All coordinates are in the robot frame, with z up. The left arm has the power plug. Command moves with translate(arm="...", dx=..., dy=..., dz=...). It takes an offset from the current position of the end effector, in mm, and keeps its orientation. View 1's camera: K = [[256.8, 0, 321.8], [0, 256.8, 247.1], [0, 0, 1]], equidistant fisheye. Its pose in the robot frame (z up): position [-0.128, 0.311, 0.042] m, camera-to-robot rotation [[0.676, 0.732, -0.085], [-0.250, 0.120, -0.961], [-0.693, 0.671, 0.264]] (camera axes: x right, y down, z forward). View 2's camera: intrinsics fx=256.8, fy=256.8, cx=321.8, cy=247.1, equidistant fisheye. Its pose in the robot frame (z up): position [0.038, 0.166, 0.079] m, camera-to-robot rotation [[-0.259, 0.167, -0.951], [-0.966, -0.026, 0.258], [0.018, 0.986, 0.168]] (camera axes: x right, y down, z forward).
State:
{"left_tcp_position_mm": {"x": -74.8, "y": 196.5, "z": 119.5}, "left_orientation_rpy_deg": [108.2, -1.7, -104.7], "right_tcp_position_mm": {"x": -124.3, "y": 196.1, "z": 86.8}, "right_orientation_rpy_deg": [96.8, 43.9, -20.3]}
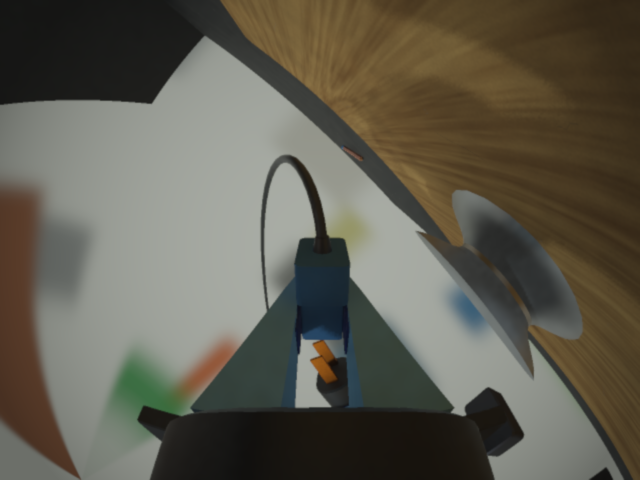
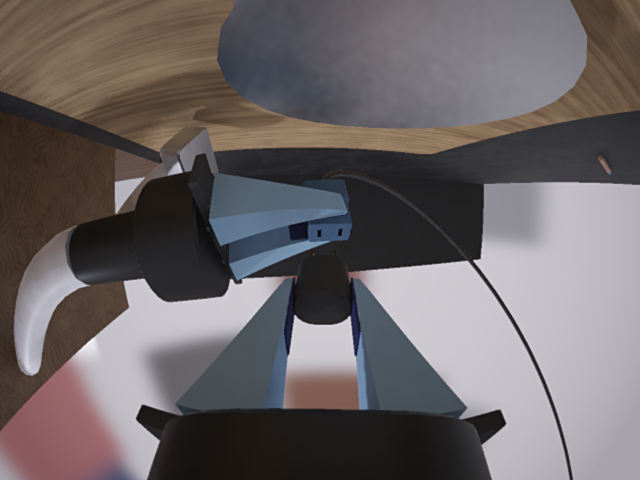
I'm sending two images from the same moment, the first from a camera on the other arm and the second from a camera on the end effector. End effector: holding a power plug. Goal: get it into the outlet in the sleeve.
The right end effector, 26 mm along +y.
translate(arm="right", dx=0.0, dy=26.0, dz=0.0)

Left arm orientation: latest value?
[108.2, -1.7, -104.7]
